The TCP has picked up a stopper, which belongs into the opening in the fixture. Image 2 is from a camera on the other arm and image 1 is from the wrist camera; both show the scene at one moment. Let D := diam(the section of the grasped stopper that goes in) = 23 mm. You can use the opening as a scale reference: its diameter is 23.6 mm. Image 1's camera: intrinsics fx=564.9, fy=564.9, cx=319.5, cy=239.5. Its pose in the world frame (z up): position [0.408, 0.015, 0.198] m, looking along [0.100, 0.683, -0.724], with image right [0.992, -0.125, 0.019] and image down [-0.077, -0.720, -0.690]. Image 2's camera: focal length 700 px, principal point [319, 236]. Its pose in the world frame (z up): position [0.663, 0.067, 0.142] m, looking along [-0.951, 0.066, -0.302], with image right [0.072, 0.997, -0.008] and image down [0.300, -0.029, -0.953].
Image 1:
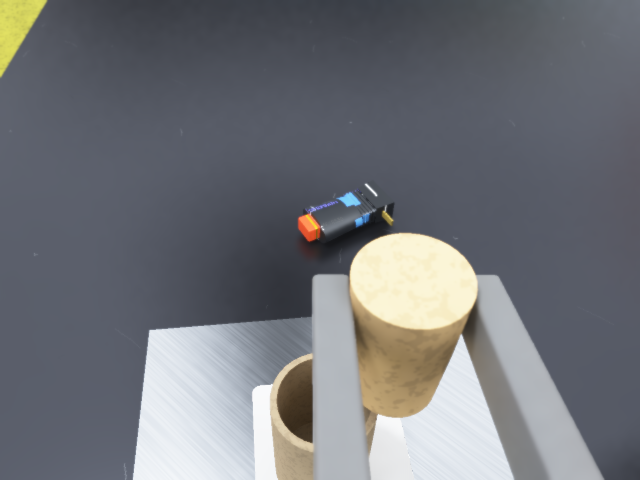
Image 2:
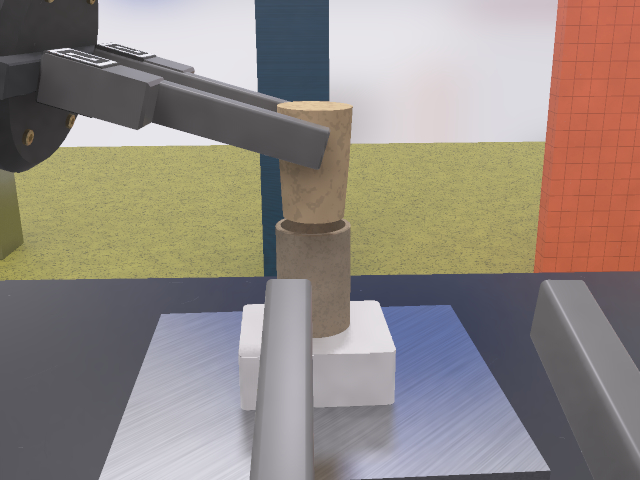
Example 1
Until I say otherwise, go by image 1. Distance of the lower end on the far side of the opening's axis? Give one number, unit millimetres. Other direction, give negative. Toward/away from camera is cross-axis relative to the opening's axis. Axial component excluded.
4
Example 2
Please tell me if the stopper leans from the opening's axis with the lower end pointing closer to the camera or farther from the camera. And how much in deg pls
1° closer
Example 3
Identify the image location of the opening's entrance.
[324, 398]
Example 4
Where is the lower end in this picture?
[392, 378]
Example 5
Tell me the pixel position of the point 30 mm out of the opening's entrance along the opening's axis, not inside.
[327, 328]
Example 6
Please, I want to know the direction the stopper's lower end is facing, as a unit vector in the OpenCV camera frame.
[-0.02, 0.71, 0.71]
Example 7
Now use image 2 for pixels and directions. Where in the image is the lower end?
[313, 215]
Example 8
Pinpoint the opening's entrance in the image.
[313, 224]
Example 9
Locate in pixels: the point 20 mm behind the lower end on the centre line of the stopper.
[314, 156]
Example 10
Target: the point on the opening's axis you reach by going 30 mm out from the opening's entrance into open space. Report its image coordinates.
[312, 141]
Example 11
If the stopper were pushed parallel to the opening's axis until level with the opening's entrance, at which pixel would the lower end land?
[313, 237]
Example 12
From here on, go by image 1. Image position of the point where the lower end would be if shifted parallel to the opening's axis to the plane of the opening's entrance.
[388, 394]
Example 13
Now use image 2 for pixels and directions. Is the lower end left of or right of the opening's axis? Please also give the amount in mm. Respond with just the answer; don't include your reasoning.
0 mm
